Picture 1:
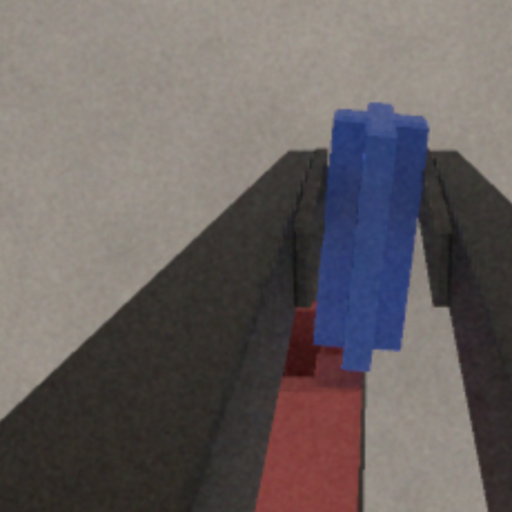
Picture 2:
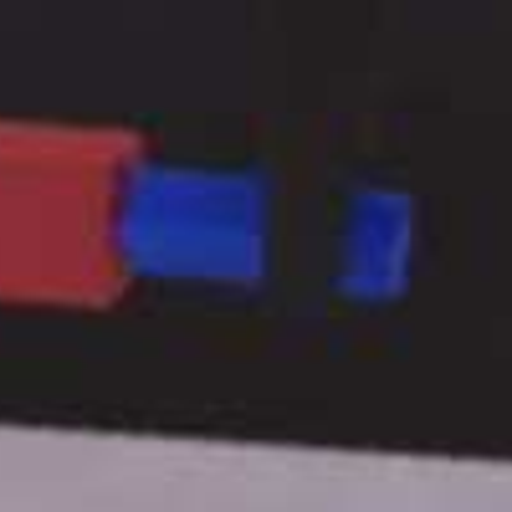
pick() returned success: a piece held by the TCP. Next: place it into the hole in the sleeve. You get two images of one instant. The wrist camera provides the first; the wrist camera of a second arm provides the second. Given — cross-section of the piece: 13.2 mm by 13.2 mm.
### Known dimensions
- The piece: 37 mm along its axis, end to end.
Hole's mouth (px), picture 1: (300, 339)
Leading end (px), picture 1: (357, 341)
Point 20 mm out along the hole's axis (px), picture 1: (301, 227)
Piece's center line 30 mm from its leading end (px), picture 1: (376, 161)
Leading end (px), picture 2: (131, 218)
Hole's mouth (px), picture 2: (126, 218)
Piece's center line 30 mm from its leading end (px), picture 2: (351, 242)
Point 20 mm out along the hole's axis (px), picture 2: (269, 231)
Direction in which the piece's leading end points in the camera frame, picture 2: [-0.99, -0.11, 0.10]
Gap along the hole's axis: 0.0025 m
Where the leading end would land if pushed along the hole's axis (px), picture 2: (112, 216)
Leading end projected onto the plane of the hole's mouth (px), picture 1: (356, 355)
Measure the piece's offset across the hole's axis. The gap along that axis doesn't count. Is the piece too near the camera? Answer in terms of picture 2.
Yes
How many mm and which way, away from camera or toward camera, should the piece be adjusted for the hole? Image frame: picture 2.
9.6 mm away from the camera.
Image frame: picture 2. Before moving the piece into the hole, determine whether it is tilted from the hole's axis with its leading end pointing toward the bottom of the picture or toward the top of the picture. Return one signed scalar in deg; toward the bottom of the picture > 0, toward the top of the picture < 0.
-1.3
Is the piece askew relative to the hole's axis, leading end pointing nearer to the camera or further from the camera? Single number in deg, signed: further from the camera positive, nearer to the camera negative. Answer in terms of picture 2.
3.3
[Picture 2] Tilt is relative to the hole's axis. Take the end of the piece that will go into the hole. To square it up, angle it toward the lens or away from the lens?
Toward the lens
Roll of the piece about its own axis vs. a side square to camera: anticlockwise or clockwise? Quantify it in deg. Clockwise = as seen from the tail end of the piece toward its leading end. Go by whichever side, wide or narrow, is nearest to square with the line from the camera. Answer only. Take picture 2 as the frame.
Anticlockwise, 18.2 degrees
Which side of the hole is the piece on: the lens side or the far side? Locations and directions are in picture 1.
the lens side
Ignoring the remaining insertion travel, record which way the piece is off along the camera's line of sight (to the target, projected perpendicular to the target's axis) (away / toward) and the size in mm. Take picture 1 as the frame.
Toward, 3.7 mm
